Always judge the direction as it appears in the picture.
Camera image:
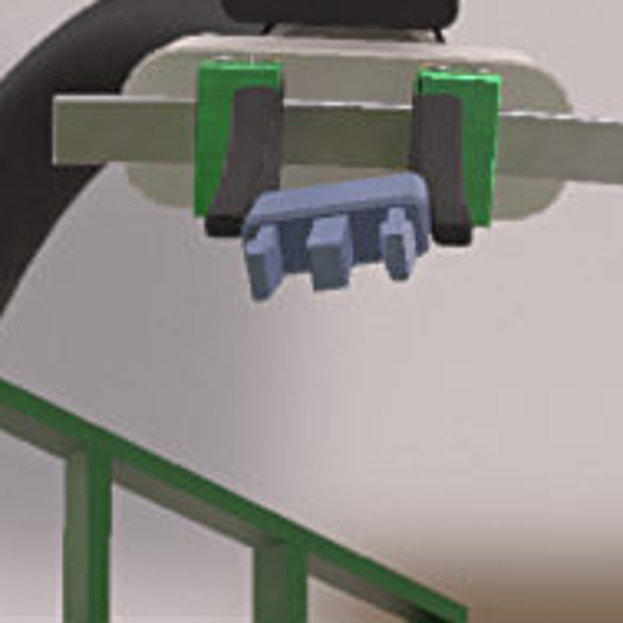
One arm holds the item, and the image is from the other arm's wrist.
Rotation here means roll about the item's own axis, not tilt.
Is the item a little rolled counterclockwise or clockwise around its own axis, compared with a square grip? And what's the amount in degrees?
Counterclockwise, 11°
